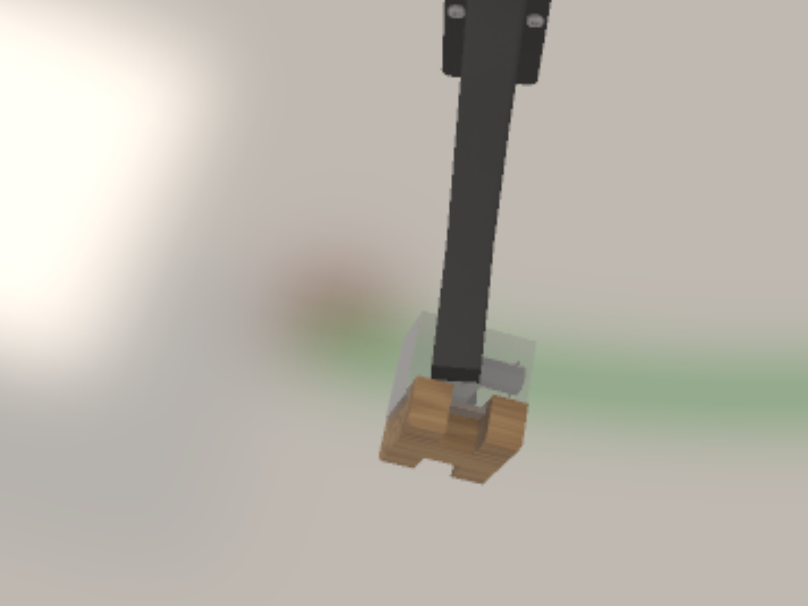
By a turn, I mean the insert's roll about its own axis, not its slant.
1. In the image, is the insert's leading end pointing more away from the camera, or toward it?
toward

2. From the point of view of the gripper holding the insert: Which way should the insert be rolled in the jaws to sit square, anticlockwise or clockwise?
clockwise

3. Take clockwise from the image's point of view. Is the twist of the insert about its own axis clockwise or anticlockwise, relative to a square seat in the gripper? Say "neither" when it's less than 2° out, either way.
clockwise

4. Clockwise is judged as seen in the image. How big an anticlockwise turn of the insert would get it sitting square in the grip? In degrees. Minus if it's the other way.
15
